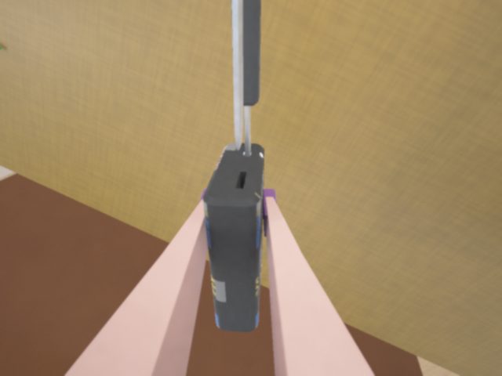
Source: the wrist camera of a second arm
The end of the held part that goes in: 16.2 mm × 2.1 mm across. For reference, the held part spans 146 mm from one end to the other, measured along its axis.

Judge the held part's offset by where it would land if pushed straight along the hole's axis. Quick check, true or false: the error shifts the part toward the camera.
False
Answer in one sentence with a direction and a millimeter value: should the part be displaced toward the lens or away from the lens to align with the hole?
It should be displaced 2.9 mm toward the lens.
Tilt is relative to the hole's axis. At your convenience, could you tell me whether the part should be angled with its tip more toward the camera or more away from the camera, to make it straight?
Away
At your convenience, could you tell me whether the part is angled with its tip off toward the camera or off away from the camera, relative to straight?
Toward
